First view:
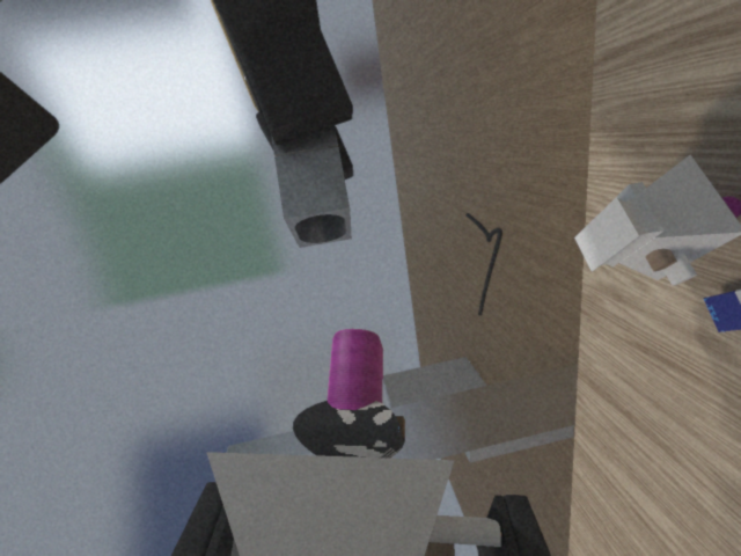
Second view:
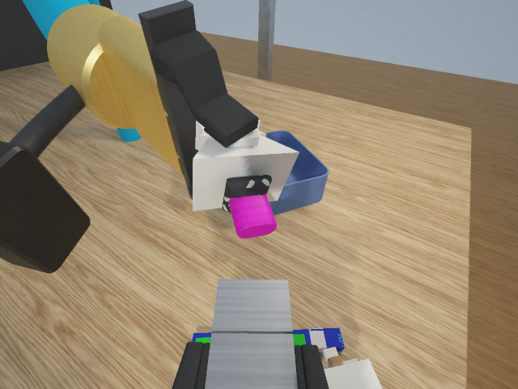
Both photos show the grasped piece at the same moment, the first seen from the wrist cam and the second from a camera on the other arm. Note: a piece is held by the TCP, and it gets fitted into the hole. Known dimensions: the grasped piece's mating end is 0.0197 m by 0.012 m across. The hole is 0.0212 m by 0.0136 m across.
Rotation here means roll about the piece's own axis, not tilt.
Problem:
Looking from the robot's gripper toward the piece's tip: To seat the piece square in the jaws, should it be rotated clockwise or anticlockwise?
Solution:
Clockwise

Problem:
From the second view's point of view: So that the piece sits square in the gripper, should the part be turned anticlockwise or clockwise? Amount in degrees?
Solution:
Anticlockwise, 8.5°

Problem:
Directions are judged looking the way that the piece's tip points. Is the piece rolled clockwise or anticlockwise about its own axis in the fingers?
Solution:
Anticlockwise

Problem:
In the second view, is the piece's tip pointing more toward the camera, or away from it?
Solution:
Toward
